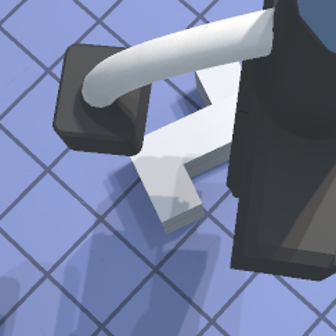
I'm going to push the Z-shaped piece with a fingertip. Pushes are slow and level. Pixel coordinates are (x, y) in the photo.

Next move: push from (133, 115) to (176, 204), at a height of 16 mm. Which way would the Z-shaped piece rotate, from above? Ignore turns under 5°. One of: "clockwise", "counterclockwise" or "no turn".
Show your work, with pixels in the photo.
In the photo, it goes mostly down.
The center of mass is at (199, 142).
The push's line passes left of the center of mass.
Pushing down, left of the center of mass, turns it counterclockwise.
Answer: counterclockwise
